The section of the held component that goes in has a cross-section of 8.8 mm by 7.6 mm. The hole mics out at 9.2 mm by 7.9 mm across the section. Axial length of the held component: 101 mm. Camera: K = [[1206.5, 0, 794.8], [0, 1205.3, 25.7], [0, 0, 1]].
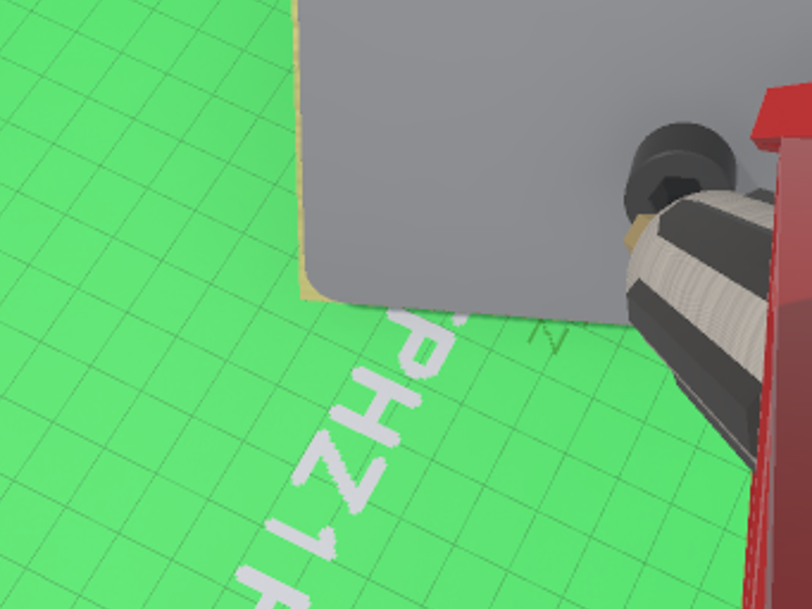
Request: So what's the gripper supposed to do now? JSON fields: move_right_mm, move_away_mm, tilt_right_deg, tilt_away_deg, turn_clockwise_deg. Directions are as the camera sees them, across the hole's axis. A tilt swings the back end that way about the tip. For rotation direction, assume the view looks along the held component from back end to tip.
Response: {"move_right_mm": 3.0, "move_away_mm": -1.9, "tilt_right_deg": -12, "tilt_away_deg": 23, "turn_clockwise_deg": 1}
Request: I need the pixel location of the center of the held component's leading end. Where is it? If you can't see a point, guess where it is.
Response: (652, 239)
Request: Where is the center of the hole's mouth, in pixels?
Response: (679, 202)
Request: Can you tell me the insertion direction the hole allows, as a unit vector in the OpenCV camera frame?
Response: [-0.02, -0.30, 0.95]
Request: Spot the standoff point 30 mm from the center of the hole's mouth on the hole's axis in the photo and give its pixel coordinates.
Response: (662, 304)
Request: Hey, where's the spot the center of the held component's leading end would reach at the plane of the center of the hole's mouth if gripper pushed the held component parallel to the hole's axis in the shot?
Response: (658, 210)
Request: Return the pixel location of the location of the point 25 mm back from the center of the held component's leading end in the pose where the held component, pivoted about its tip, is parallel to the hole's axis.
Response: (633, 333)
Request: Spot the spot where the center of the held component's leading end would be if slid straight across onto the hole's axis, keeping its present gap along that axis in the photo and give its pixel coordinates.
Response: (674, 231)
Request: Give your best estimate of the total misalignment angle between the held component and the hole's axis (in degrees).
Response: 26.1
